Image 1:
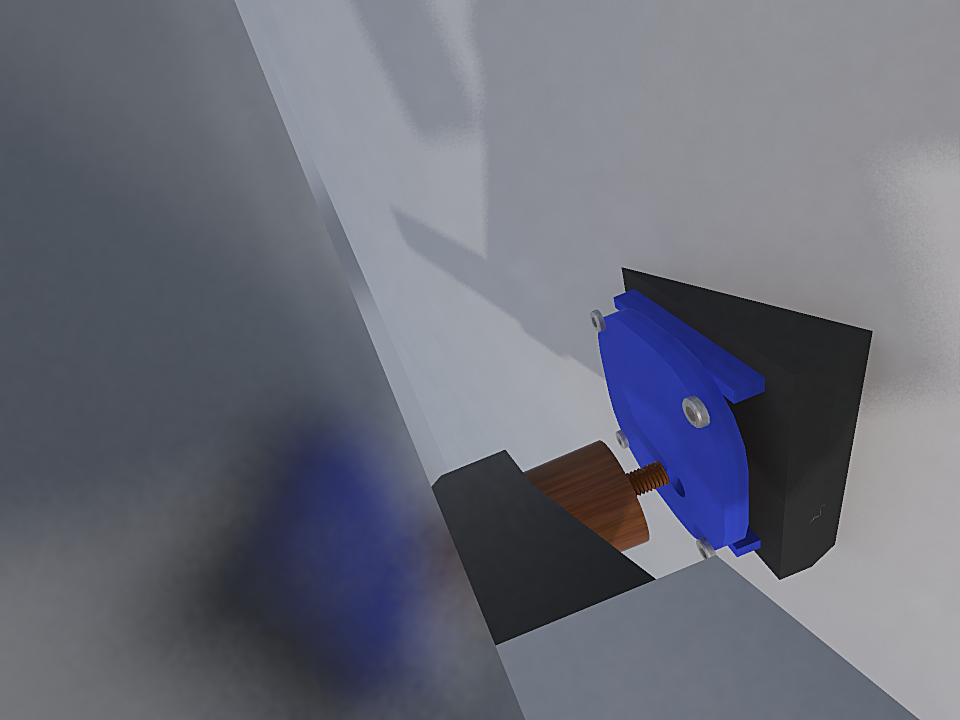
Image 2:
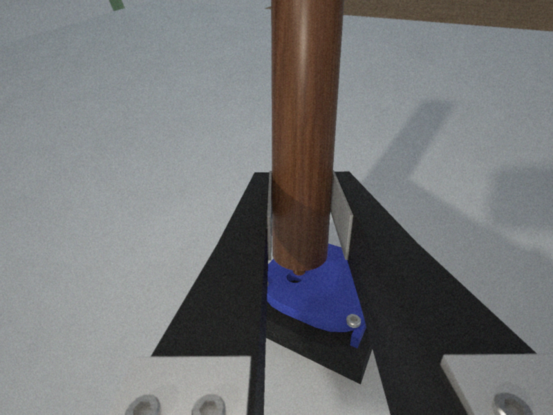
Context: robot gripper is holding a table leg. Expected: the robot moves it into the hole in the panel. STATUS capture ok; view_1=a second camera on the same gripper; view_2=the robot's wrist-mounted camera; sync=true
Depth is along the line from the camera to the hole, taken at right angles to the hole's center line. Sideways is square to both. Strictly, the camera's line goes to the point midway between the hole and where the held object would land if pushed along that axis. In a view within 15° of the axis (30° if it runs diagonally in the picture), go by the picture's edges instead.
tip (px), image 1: (662, 472)
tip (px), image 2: (299, 271)
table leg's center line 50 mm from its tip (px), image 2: (302, 171)

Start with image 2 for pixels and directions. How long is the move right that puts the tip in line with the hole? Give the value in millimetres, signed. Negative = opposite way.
-2
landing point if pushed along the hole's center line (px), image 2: (299, 273)
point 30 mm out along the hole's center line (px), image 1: (556, 530)
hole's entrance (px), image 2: (294, 277)
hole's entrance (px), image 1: (675, 481)
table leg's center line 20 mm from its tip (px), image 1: (585, 503)
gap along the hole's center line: 1 mm

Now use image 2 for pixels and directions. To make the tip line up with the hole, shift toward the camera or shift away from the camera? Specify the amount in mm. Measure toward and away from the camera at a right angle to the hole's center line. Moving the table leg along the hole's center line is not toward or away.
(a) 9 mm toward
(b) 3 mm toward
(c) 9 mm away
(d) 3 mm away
b
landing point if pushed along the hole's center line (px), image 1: (667, 470)
